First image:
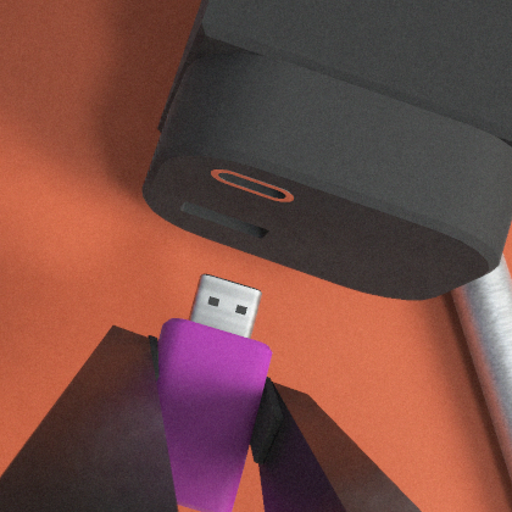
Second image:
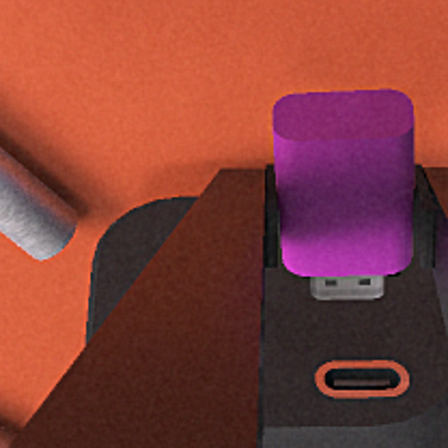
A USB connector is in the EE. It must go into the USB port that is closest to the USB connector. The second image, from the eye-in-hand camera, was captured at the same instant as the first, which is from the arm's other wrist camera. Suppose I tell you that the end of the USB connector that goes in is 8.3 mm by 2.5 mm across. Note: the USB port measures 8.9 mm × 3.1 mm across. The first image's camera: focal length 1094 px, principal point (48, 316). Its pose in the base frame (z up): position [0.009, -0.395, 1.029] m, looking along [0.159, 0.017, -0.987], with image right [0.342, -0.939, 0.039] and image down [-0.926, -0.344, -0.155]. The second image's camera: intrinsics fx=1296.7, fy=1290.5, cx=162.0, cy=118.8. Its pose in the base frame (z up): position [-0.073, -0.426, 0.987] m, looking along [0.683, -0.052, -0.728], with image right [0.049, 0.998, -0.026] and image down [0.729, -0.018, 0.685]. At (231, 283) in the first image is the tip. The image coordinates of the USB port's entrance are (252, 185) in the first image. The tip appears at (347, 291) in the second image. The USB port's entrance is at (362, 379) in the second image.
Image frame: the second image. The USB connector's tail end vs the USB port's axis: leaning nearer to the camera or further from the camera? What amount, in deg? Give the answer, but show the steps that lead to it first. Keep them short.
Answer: If it were straight, the USB connector would be seen about 39° from end-on
It's seen about 37° from end-on
Its tail end leans 39 - 37 = 2° nearer to the camera, so its tip points further from the camera
=> 2° nearer

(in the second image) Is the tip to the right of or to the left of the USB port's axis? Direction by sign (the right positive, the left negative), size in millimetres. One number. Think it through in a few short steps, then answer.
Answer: Tip at (347, 291), USB port at (362, 379)
Gap along the axis ≈ 12.0 mm
Pushed straight in, it lands at (344, 354)
Its miss has a component of 19.4 px to the left
Scale that way ≈ 8.54 px/mm
Offset = 19.4 / 8.54 = 2.3 mm
=> -2.3

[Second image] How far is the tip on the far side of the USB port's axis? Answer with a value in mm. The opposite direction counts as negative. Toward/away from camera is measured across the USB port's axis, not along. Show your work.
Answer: The second image: tip at (347, 291), USB port at (362, 379)
The first image: tip at (231, 283), USB port at (252, 185)
Let g be the gap along the axis, d the offset away from the second image's camera, and s the offset to the right in the second image
s ≈ -2.3 mm
In the second image it looks 9.6 mm out along the axis: 0.58 g + 0.81 d + 0.01 s = 9.6
In the first image it looks 12.5 mm out along the axis: 0.95 g + 0.31 d - 0.08 s = 12.5
Solving: g = 11.9 mm, d = 3.4 mm
=> +3.4

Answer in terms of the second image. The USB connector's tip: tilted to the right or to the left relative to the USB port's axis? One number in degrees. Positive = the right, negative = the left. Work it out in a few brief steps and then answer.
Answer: Tip at (347, 291)
20 mm back along its center line: (344, 173)
If it were straight, that would be at (354, 168)
The difference has a component of 9.7 px to the left
At about 9.84 px/mm, that's 9.7 / 9.84 = 1.0 mm
Its tail end leans asin(1.0 / 20) = 3° that way, so its tip points to the right
=> +3
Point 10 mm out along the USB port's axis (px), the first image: (228, 258)
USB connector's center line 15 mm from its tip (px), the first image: (202, 395)
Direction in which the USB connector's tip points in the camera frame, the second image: [0.12, 0.70, 0.70]
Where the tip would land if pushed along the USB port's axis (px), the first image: (259, 197)
